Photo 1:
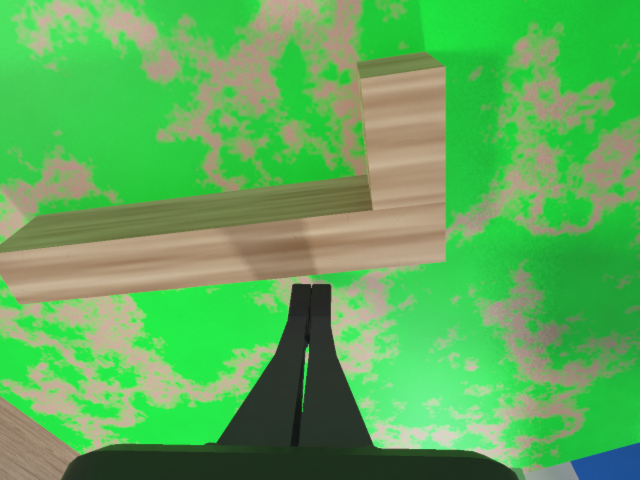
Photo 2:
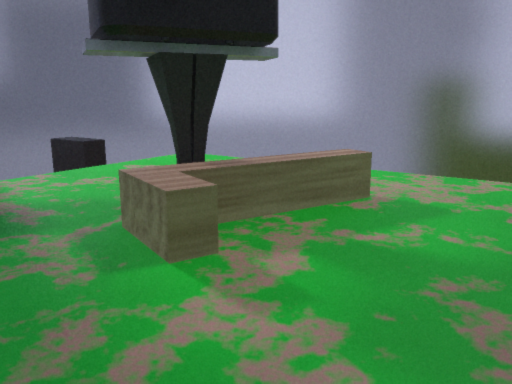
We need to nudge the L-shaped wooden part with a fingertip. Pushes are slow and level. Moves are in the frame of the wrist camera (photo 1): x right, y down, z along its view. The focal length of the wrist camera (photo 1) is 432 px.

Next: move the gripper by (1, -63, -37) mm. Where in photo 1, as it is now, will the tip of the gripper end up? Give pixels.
(311, 105)

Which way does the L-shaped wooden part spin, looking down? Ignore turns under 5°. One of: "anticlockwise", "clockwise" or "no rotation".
anticlockwise

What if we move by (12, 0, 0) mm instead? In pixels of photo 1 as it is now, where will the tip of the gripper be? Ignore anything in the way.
(342, 290)
